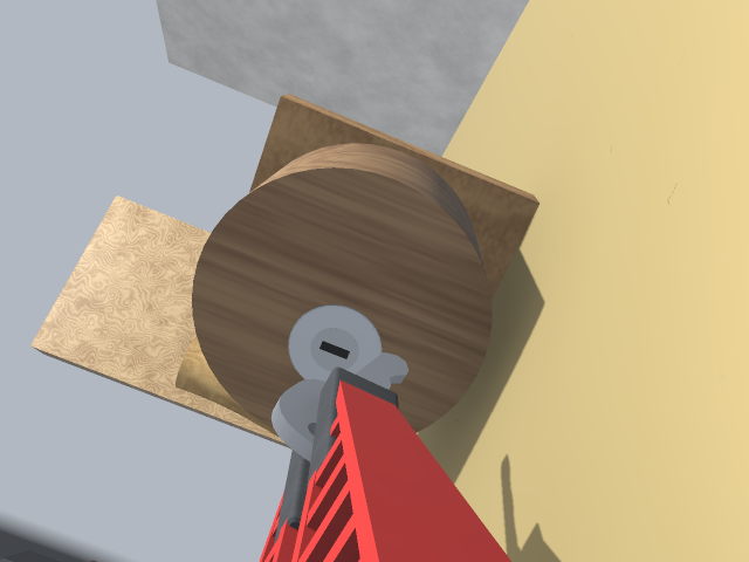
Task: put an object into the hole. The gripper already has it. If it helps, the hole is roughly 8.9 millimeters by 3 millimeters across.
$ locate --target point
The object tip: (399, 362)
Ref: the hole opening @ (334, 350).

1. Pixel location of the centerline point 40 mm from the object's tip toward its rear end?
(326, 426)
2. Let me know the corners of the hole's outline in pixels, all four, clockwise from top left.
(322, 340), (350, 351), (346, 359), (319, 348)
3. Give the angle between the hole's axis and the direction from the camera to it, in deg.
27°
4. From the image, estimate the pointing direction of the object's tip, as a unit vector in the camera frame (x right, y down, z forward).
[0.39, -0.19, 0.90]
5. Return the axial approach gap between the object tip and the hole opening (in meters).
0.0286 m
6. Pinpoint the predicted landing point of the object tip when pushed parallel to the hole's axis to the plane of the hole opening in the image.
(403, 318)
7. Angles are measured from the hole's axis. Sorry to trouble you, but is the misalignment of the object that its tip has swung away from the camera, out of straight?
Yes
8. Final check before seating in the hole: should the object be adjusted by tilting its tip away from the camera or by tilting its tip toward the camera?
It should be adjusted by tilting its tip 4° toward the camera.
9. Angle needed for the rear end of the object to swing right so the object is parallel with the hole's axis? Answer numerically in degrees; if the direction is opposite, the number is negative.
+19
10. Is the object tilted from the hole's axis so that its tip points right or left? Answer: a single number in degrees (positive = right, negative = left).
+19
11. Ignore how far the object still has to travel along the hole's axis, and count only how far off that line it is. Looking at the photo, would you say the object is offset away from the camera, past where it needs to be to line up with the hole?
No
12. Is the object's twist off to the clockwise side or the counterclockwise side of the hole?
clockwise
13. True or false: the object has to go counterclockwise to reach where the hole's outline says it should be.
True.
